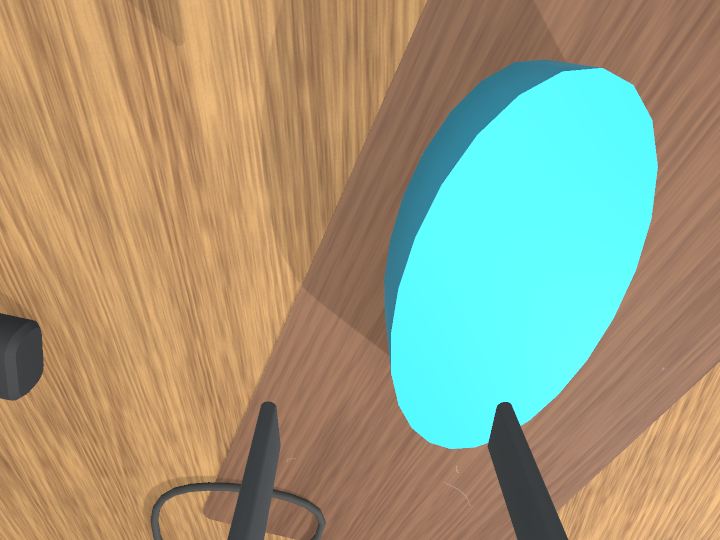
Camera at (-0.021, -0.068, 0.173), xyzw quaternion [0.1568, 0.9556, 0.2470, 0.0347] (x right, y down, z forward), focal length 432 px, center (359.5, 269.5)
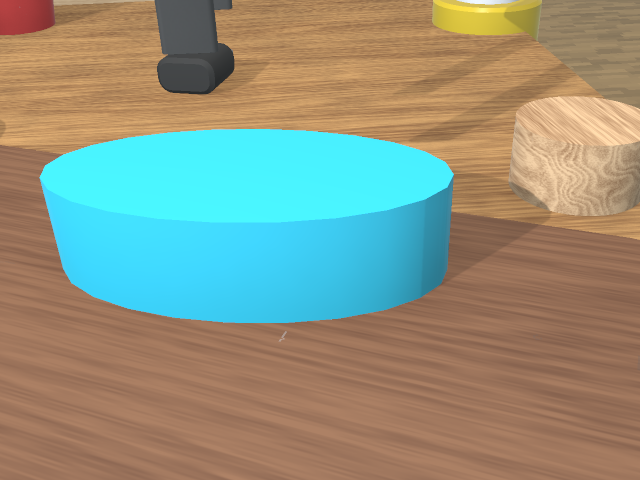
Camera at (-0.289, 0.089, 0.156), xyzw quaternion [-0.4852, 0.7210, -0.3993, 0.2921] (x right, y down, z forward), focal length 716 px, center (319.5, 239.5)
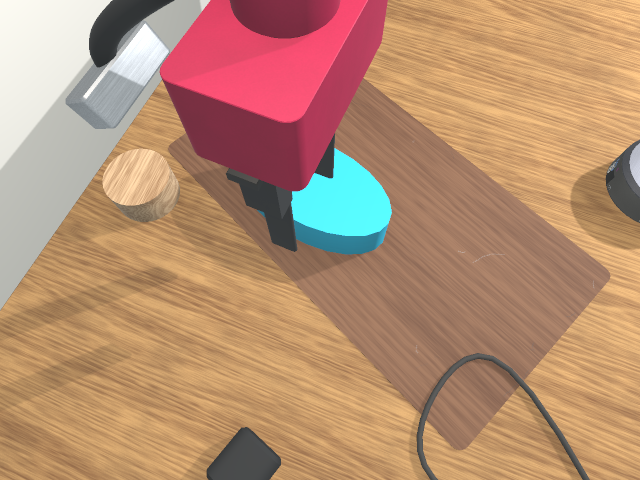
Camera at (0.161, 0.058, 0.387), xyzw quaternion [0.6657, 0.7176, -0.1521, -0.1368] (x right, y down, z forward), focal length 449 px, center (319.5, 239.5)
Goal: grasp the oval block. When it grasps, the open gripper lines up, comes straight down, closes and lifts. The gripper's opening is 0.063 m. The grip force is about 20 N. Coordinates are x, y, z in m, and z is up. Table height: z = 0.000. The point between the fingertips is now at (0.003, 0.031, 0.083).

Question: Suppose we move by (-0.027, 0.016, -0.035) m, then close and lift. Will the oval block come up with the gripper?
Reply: No.

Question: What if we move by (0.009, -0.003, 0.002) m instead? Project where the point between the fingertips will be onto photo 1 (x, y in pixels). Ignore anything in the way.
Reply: (352, 434)

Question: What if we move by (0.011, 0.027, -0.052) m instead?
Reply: (372, 378)
